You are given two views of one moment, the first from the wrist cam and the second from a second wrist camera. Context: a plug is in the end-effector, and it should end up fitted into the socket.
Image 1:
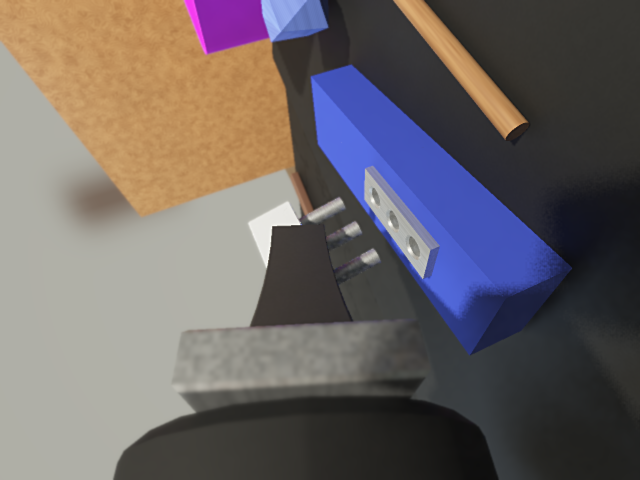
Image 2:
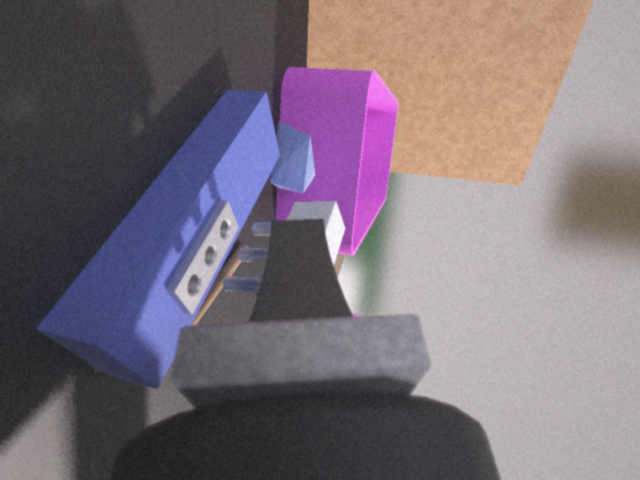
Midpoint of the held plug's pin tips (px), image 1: [358, 227]
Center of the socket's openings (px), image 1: [392, 221]
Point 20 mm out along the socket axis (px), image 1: [335, 243]
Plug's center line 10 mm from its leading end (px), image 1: [330, 242]
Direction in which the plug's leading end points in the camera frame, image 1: [0.88, -0.47, 0.01]
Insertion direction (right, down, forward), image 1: [0.92, -0.35, 0.18]
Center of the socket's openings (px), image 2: [211, 255]
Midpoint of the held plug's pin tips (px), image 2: [242, 254]
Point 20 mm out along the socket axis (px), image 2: [265, 264]
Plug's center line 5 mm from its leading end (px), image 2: [255, 254]
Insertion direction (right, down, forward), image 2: [-0.96, -0.15, 0.23]
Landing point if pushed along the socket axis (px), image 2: [214, 249]
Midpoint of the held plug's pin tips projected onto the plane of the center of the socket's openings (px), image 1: [388, 216]

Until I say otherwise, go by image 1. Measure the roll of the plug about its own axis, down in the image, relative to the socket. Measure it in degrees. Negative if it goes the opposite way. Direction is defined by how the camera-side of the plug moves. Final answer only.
2

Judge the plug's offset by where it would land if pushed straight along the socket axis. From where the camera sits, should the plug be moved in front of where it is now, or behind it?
in front

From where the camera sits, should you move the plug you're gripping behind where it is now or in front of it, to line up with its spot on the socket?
In front

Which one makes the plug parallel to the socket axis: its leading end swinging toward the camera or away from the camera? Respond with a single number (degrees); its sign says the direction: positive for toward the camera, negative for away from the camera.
-10

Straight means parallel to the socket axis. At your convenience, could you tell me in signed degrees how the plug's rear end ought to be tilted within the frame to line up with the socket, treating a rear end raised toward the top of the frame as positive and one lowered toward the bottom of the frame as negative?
+7°

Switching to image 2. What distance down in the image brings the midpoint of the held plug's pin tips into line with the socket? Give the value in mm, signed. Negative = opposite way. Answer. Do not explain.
2.1
